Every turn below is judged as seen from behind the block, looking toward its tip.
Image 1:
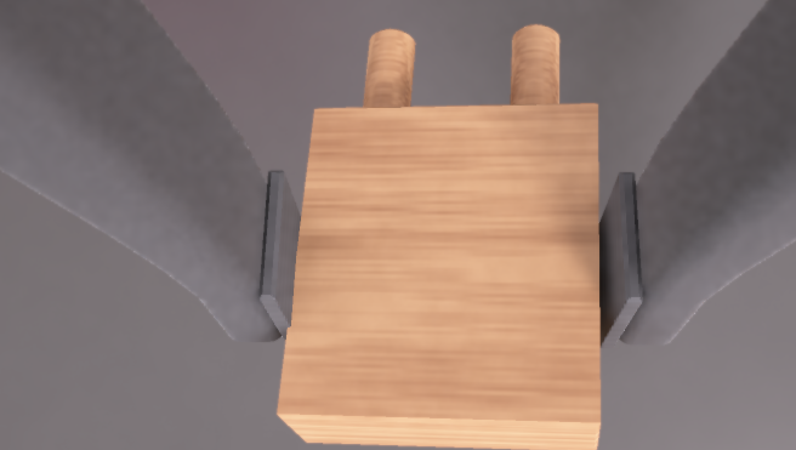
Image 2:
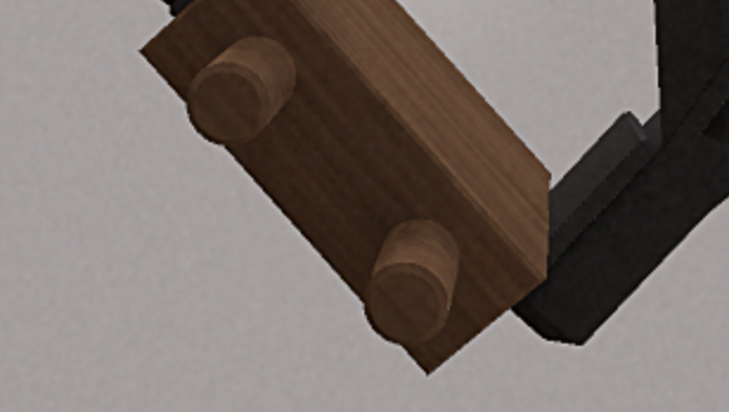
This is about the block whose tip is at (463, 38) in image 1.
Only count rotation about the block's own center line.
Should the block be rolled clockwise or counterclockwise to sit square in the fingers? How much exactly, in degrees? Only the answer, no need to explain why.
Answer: Clockwise, 6°
